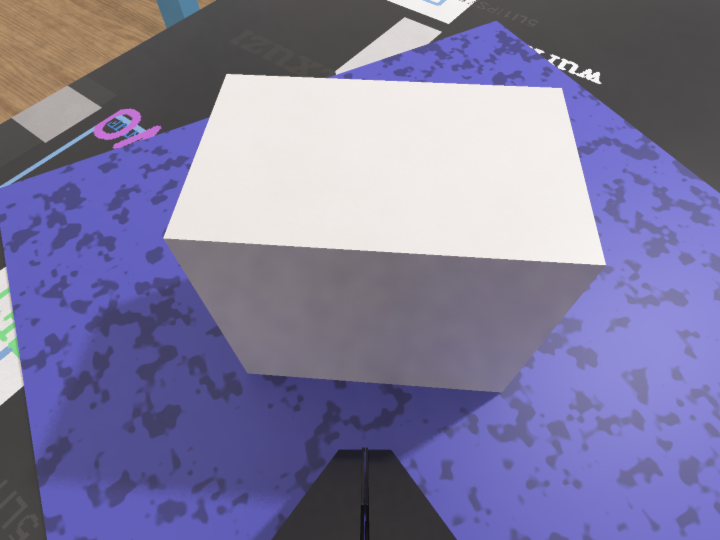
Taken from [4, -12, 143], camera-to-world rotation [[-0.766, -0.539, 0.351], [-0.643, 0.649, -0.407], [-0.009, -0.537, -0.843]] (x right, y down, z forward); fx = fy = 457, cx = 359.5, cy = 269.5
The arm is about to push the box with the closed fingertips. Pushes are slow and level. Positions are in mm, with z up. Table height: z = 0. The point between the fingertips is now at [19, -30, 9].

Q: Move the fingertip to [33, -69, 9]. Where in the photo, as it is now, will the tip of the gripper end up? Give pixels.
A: [410, 332]

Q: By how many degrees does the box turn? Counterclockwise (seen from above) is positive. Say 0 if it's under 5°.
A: 15

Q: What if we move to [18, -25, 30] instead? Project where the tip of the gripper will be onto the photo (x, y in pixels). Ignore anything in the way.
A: [355, 463]
